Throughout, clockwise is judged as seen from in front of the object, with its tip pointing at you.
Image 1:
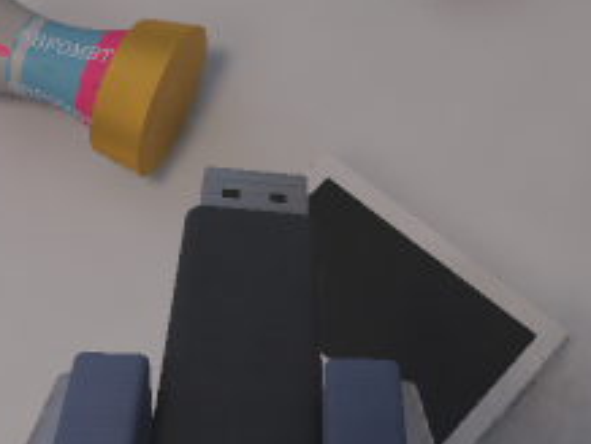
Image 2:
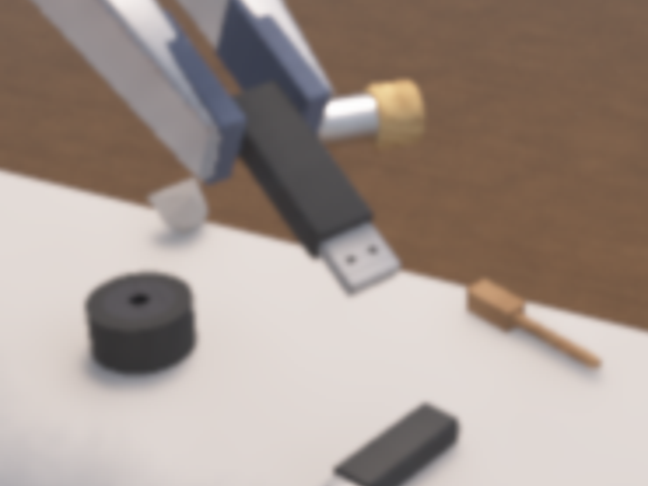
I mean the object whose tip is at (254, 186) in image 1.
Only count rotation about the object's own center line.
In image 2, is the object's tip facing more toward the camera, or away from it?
Toward

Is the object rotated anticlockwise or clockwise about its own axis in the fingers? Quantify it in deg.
Anticlockwise, 5 degrees

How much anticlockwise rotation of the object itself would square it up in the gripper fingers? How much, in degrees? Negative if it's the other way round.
-5
